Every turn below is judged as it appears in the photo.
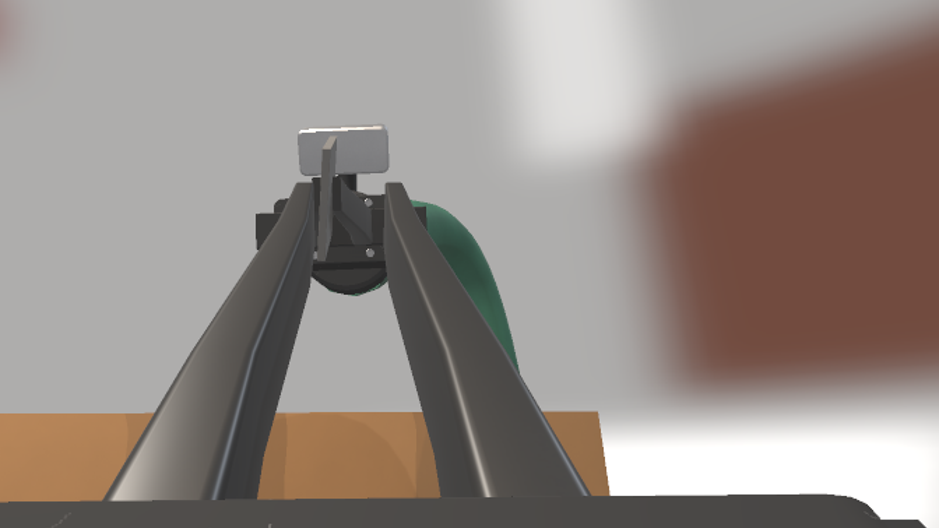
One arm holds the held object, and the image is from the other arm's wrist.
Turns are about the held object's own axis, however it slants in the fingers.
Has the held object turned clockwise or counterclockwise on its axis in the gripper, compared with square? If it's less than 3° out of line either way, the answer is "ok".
clockwise
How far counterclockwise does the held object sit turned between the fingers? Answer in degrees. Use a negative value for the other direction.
-6.3
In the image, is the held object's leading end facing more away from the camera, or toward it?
toward
